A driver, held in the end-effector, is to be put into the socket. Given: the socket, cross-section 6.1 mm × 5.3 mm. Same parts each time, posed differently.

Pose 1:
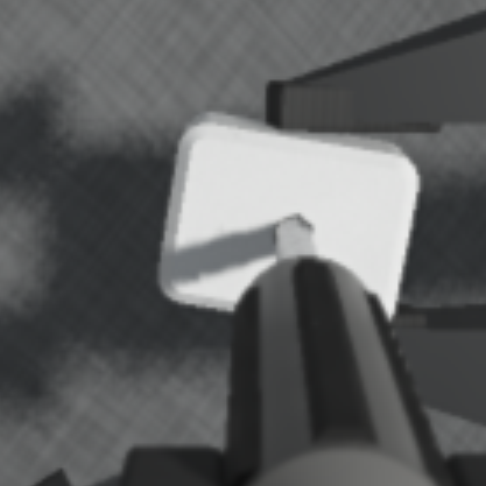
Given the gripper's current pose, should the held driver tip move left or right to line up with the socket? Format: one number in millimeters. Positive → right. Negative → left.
0.0
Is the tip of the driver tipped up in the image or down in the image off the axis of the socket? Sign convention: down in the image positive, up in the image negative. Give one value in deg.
0.1
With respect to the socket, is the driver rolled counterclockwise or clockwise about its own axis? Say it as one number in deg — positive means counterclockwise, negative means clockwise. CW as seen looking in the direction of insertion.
0.0
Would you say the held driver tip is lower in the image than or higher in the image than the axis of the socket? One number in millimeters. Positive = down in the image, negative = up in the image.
0.0

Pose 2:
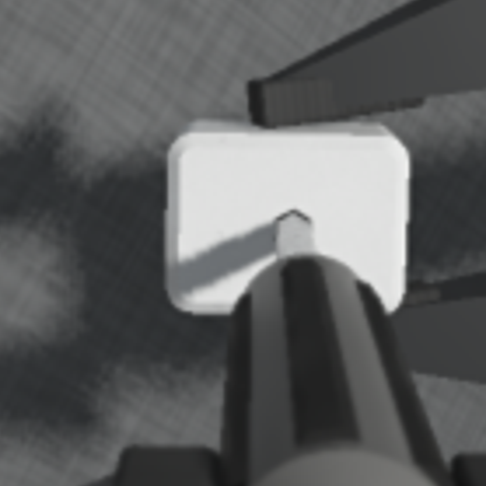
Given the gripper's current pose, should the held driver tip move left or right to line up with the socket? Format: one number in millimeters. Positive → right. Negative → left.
0.0
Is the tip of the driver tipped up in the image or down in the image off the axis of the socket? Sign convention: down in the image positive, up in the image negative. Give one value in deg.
0.0
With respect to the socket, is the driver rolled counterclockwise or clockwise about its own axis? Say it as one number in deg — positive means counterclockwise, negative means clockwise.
0.0
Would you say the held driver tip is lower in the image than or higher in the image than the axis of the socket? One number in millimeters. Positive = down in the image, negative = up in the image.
0.0

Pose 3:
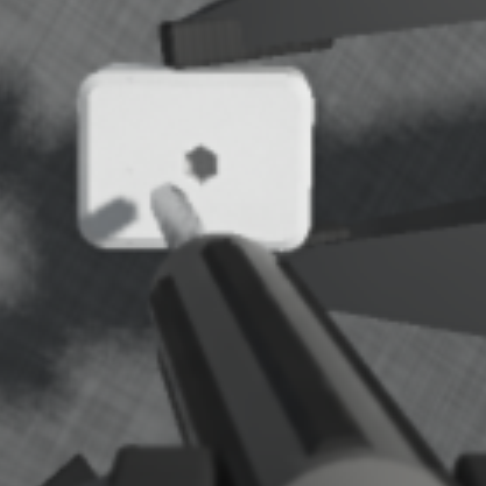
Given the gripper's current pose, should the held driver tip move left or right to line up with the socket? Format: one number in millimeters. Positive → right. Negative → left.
4.5
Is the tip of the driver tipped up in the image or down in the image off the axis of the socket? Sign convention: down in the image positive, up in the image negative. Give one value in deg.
-2.0
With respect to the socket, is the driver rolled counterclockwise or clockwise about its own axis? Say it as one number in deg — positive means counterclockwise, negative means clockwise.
0.0
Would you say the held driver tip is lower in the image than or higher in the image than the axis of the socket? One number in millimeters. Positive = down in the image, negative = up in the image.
3.7

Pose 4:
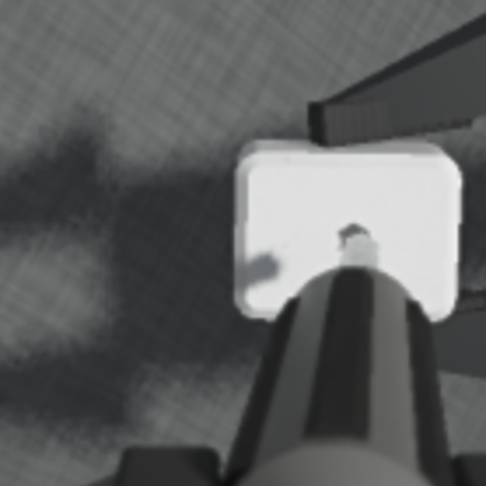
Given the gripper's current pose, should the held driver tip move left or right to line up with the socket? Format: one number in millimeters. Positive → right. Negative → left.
0.1
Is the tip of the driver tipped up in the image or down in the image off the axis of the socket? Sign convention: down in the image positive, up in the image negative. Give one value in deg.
1.3
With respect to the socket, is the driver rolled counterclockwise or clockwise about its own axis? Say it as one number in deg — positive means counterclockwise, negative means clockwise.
-6.6
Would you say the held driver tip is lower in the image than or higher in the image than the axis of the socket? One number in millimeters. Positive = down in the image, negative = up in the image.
-2.3
